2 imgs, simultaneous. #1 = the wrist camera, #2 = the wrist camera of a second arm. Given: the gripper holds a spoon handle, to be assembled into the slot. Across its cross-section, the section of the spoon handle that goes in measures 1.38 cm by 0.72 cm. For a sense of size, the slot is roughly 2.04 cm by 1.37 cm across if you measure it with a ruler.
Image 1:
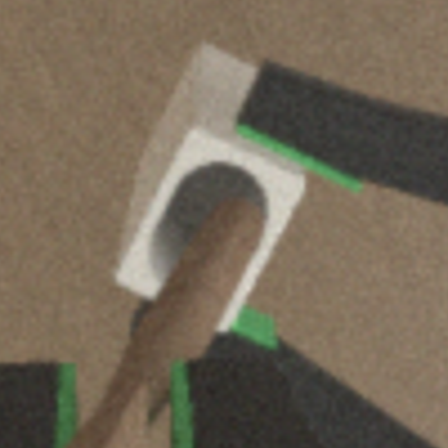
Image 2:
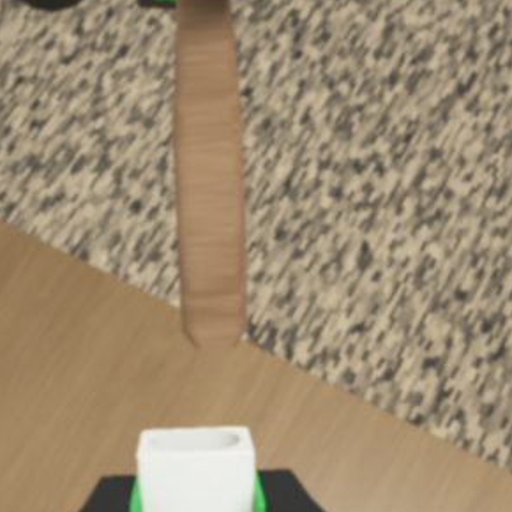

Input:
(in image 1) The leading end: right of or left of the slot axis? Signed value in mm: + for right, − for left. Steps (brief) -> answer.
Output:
Leading end at (227, 242), slot at (208, 232)
Gap along the axis ≈ 20.3 mm
Pushed straight in, it lands at (228, 202)
Its miss has a component of 19.4 px right
Scale that way ≈ 7.31 px/mm
Offset = 19.4 / 7.31 = 2.7 mm
=> +2.7
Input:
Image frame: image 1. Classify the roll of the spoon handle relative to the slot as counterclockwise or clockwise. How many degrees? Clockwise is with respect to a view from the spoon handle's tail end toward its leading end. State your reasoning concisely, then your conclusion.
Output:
Across its leading end, its midline runs from (212, 234) to (242, 251)
Matched to the slot, that would run from (212, 234) to (242, 250)
So it's rolled about 2° clockwise
=> clockwise, 2 degrees
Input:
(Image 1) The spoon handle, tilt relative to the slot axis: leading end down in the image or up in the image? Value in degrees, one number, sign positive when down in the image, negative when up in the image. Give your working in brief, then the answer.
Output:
Leading end at (227, 242)
50 mm back along its center line: (163, 350)
If it were straight, that would be at (224, 379)
The difference has a component of 25.5 px up in the image
At about 9.54 px/mm, that's 25.5 / 9.54 = 2.7 mm
Its tail end leans asin(2.7 / 50) = 3° that way, so its leading end points down in the image
=> +3
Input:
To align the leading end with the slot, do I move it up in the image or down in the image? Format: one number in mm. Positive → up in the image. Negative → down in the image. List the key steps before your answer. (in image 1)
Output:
Leading end at (227, 242), slot at (208, 232)
Gap along the axis ≈ 20.3 mm
Pushed straight in, it lands at (228, 202)
Its miss has a component of 30.0 px up in the image
Scale that way ≈ 7.09 px/mm
Offset = 30.0 / 7.09 = 4.2 mm
=> -4.2
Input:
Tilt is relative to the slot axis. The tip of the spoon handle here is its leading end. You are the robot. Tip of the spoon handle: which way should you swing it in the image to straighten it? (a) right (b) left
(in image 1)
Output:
b
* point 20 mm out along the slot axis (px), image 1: (205, 273)
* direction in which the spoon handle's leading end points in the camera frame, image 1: [0.20, -0.30, 0.93]
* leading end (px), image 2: (215, 347)
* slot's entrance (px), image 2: (194, 440)
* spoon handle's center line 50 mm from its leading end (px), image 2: (206, 82)
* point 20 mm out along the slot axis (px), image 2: (191, 349)
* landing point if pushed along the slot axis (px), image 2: (217, 440)
